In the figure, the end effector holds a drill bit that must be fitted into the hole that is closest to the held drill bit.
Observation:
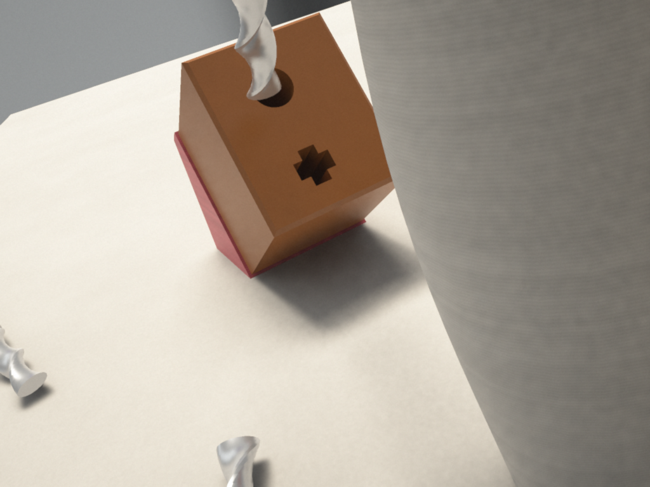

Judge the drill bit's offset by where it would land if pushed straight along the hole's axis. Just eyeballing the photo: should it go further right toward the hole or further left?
It should go further right.

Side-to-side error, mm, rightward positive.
-1.3 mm

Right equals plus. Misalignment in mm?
-1.3 mm

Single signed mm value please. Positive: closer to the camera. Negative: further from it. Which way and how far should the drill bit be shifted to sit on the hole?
-5.3

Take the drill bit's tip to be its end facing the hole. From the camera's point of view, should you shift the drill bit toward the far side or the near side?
The far side

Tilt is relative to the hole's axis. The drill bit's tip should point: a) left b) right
a

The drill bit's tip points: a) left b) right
b

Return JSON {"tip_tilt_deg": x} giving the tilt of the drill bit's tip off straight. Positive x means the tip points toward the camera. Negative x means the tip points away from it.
{"tip_tilt_deg": -4}

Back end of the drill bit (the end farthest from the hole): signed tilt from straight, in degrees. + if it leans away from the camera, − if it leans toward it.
-4°

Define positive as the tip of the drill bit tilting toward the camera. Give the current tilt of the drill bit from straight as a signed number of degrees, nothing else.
-4
